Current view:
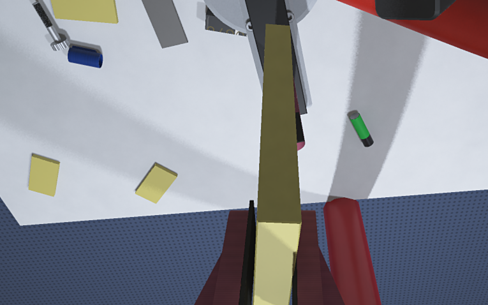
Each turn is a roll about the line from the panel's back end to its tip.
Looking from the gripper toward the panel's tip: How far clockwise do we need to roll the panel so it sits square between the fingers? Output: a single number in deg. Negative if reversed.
-5

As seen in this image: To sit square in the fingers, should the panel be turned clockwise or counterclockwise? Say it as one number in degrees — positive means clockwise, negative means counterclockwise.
-5

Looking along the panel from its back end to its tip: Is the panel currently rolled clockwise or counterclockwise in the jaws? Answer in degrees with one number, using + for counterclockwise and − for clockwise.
-5
